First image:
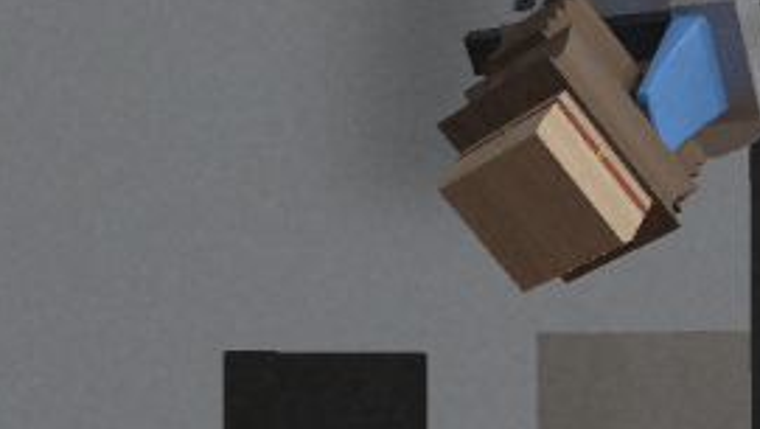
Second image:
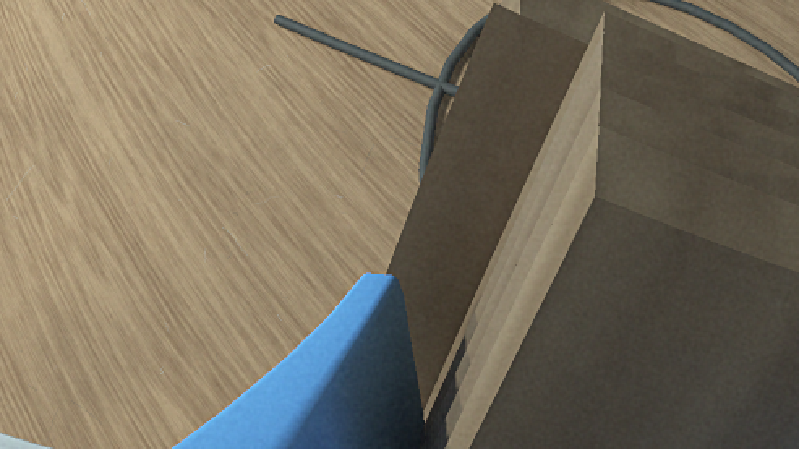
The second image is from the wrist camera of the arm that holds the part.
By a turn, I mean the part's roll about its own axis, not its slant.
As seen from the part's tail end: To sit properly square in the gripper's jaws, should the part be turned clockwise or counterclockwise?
counterclockwise
